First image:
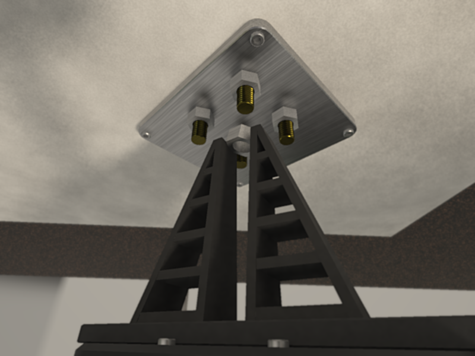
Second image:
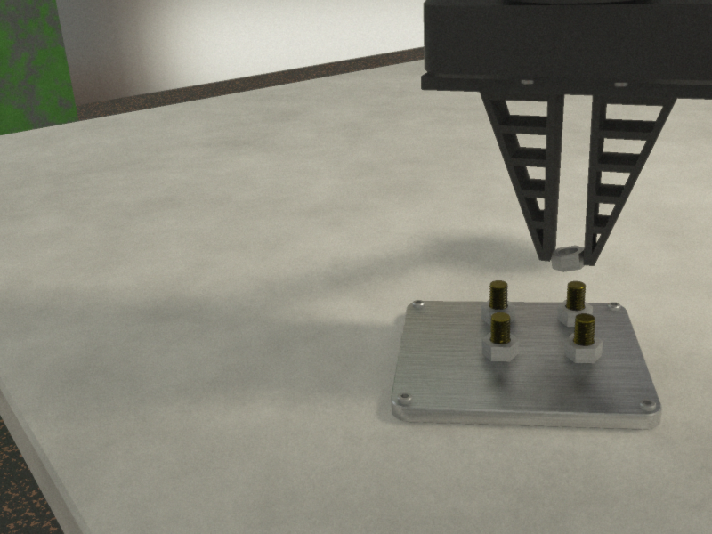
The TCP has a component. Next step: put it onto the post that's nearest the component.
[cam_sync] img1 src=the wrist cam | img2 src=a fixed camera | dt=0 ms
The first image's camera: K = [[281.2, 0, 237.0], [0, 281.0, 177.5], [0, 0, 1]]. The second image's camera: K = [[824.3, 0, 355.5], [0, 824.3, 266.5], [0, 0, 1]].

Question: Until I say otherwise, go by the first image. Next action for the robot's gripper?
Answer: Swing the component's rear end 11° to the right and 3° toward the viewer, pivoting on its leading end. Move the component 5 mm toward the viewer. Then push it straight on.
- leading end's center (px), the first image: [245, 134]
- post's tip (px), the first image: [245, 108]
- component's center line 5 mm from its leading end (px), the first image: [243, 143]
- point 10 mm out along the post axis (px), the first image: [245, 125]
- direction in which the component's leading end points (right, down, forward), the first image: [0.22, -0.86, 0.45]
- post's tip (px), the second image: [576, 284]
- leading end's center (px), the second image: [570, 266]
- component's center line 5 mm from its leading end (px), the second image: [568, 255]
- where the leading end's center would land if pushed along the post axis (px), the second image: [569, 288]
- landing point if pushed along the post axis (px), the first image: [245, 117]
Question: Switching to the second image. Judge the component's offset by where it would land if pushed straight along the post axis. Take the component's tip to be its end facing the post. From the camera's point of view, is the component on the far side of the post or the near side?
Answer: The near side
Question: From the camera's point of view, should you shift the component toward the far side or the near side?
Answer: The far side
